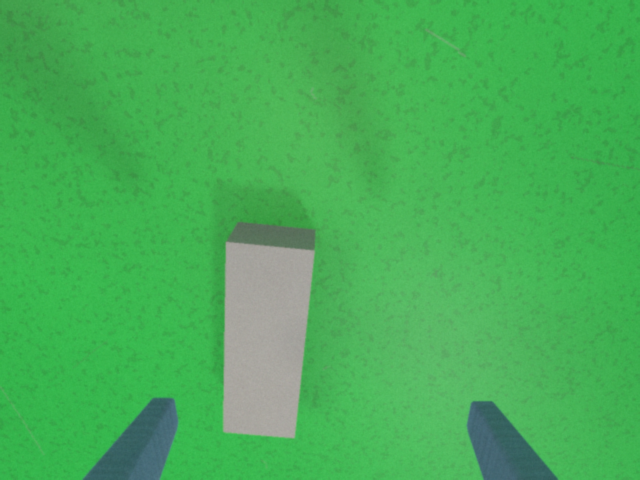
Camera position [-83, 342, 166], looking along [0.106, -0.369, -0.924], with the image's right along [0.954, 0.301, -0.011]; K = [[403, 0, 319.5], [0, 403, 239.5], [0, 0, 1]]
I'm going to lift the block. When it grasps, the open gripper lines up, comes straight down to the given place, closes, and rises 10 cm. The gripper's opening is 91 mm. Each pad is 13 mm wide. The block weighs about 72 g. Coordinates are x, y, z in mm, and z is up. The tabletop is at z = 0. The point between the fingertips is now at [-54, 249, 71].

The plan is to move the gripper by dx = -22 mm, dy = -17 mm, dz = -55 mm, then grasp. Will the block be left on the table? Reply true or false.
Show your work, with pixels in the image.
Open fingertips: [163, 331] and [366, 333]
Their height above the table: 16 mm
Way in: clear.
The fingers overlap it by 7 mm from their tips.
Width at the pads: 35 mm
Once gripped, the pads press on it about 5° from head-on.
Weight: about 72 g
Center of mass: [267, 335], 5 mm horizontally from the middle of where it's gripped
The pads can hold that.
Answer: false
